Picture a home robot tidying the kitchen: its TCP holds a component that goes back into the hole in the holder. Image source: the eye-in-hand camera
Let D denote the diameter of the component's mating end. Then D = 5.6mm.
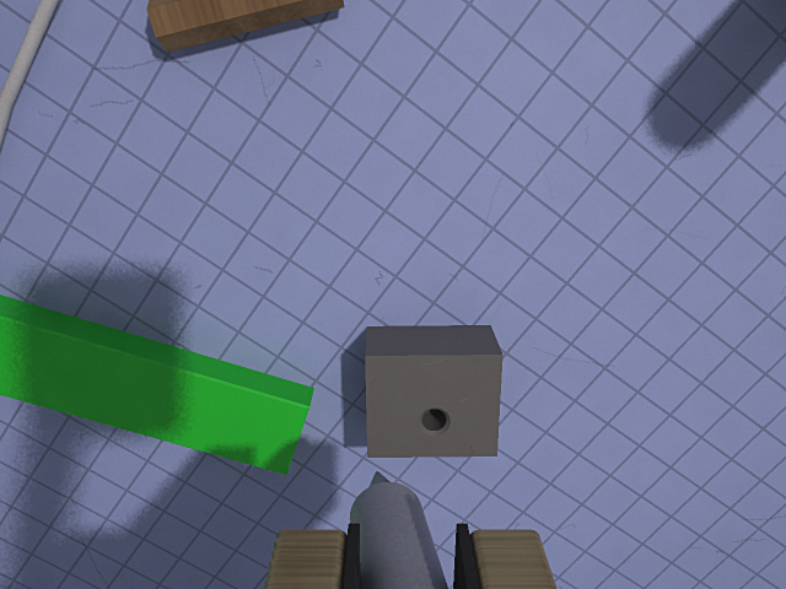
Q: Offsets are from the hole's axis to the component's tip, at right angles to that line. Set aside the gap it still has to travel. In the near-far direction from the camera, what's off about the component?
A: It's too near the camera.
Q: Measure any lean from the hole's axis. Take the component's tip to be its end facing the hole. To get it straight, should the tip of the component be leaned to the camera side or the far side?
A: Lean it 8° to the camera side.
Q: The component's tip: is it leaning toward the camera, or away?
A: away
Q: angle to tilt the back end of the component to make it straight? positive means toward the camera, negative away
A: -8°
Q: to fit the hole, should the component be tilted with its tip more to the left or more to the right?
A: right
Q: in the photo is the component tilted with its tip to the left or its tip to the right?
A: left
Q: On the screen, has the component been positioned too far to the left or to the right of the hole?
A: It has been positioned too far to the left.
